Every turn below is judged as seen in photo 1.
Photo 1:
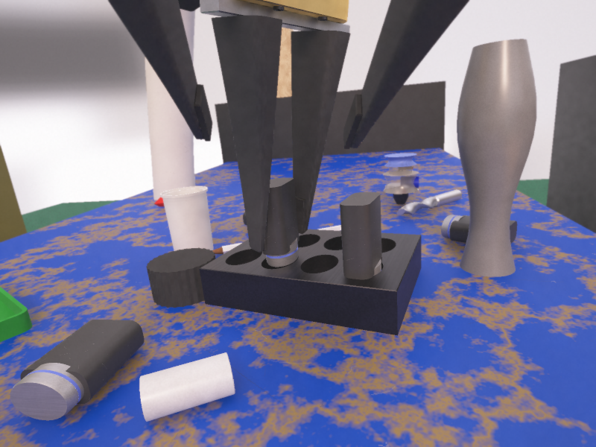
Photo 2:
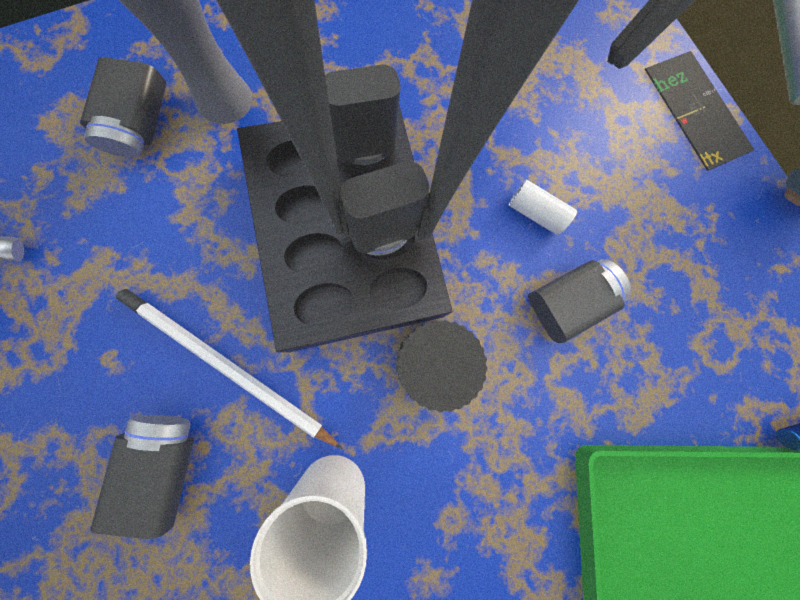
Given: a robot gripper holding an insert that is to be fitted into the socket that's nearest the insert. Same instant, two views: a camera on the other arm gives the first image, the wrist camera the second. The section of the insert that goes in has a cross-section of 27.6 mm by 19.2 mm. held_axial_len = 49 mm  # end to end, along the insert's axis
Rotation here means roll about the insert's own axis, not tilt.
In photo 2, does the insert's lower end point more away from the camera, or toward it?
Away
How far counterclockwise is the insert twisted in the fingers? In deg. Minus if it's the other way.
22
